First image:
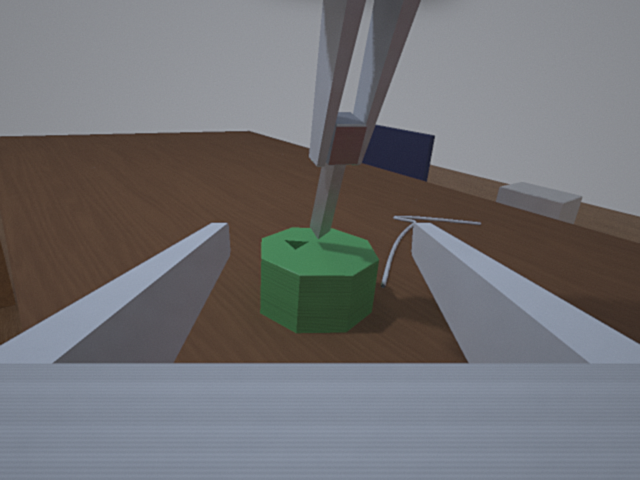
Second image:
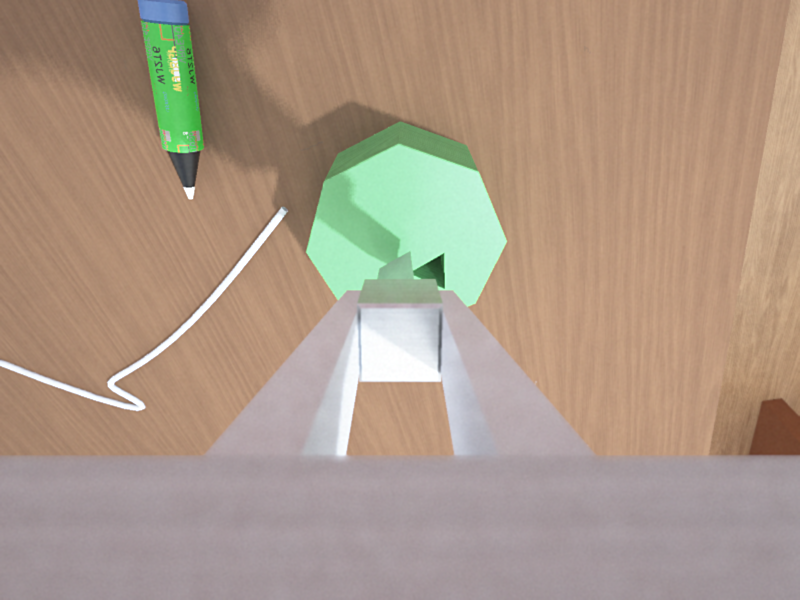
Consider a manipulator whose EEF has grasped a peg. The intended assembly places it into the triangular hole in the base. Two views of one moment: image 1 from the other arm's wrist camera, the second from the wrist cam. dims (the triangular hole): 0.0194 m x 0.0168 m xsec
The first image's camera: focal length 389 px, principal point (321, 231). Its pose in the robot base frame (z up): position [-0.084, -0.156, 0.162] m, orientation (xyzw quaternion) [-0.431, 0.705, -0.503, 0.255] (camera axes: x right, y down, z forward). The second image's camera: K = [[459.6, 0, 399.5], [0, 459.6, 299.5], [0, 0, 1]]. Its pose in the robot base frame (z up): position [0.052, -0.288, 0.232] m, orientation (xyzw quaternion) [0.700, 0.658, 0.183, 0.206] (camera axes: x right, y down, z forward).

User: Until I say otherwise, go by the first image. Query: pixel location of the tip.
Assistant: (319, 232)

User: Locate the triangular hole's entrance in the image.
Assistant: (296, 243)

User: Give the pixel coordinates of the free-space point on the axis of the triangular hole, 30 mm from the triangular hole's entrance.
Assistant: (298, 205)

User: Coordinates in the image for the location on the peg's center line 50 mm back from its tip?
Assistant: (332, 173)

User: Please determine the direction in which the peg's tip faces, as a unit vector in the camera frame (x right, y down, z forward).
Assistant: [-0.18, 0.80, 0.58]

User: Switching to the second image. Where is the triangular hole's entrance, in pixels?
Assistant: (432, 272)

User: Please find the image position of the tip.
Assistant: (399, 268)

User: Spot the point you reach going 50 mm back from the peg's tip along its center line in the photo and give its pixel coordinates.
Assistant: (399, 301)

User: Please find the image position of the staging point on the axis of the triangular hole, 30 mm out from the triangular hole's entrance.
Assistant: (435, 307)

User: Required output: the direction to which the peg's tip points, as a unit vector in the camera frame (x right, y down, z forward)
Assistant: [0.00, -0.28, 0.96]

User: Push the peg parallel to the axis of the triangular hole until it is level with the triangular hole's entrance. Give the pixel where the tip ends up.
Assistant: (400, 257)

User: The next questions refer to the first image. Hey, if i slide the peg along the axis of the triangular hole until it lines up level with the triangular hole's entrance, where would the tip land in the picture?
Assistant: (318, 245)

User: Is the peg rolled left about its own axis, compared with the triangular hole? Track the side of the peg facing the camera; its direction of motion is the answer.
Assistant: yes

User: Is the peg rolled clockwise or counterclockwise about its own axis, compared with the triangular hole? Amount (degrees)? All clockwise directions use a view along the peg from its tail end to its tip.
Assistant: clockwise, 4 degrees

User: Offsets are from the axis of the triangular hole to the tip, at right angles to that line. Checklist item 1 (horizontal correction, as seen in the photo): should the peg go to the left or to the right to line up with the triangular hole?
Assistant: Left

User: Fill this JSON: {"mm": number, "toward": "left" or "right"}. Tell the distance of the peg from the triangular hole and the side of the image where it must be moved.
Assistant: {"mm": 16.7, "toward": "left"}

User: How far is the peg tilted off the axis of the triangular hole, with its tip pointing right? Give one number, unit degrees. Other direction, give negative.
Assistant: -6

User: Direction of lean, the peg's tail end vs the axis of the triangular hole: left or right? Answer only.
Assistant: right

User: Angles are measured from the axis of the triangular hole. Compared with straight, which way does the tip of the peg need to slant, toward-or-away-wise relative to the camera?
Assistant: Toward the camera

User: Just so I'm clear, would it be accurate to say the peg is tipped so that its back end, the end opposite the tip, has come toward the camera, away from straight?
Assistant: Yes

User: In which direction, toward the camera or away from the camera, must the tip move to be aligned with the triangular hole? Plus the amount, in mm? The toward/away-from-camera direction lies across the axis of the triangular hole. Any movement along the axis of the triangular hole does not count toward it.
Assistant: away, 0.1 mm

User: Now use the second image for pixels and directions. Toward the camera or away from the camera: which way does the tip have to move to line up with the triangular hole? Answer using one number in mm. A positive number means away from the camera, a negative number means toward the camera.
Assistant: 8.1
